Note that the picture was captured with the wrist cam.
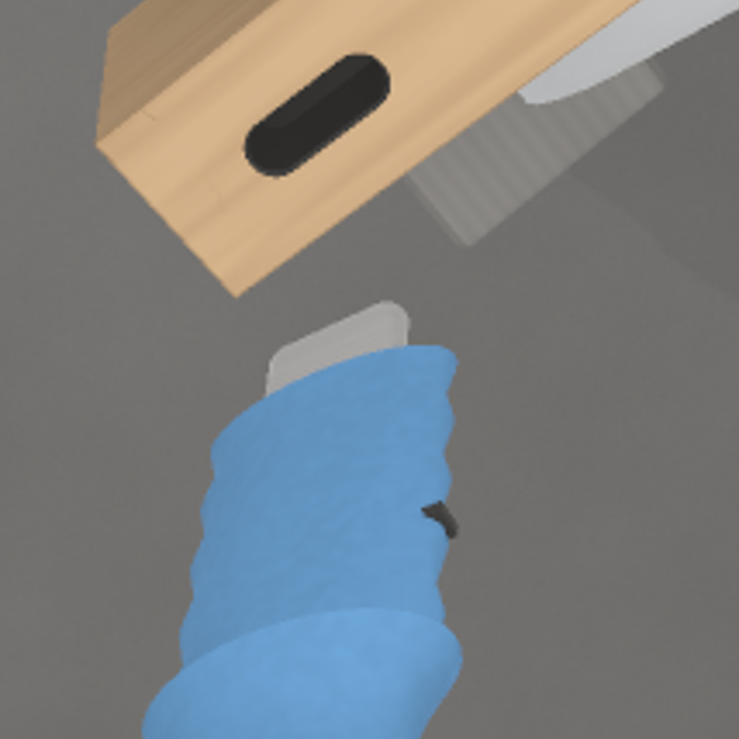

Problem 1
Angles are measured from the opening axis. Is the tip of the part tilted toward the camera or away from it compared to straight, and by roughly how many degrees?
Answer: Toward the camera, 5.0°
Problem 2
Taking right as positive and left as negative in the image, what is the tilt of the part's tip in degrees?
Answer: 6.0°
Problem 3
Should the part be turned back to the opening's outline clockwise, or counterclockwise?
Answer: counterclockwise
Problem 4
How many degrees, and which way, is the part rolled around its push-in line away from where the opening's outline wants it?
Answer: 7.8° clockwise.
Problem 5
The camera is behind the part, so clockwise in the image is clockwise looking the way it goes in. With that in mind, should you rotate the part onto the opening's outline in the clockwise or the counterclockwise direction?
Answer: Rotate it in the counterclockwise direction.
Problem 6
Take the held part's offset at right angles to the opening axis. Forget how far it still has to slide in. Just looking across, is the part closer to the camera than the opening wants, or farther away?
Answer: farther away
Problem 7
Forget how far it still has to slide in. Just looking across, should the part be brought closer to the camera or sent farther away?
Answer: closer
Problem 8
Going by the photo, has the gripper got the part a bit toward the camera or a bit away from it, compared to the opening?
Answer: A bit away from the camera, 4 mm.
